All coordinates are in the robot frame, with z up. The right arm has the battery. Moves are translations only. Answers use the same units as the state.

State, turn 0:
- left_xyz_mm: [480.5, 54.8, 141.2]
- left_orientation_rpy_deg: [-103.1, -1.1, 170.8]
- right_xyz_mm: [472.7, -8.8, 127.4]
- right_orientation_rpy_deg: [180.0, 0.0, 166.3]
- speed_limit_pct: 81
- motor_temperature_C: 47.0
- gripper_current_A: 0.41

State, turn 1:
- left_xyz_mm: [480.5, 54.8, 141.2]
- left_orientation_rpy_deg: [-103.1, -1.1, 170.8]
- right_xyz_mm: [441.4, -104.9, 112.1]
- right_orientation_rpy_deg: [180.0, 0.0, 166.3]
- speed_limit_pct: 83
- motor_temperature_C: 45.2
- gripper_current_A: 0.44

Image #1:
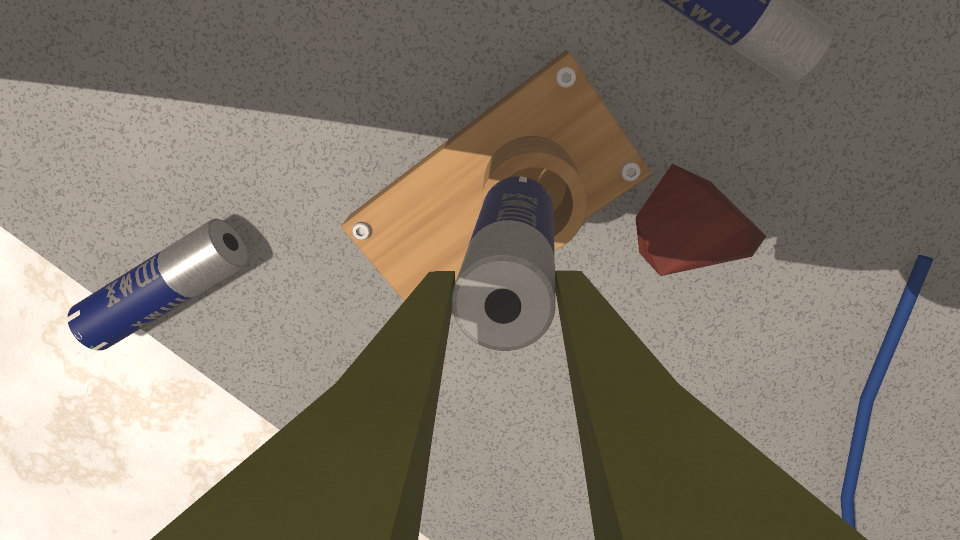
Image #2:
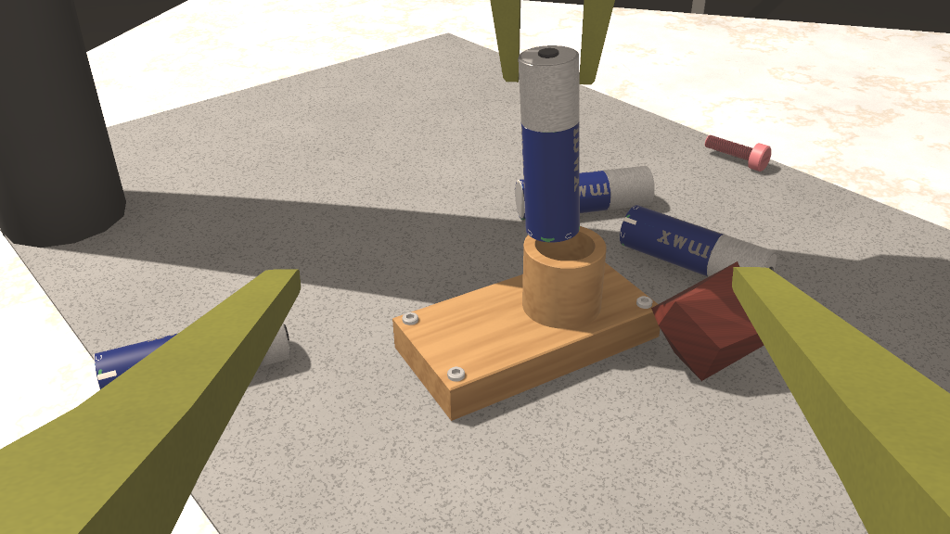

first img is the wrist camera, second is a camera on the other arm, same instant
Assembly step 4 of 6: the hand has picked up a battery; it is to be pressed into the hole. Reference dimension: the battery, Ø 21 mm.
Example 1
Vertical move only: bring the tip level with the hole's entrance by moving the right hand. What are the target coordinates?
[441.4, -104.9, 105.4]
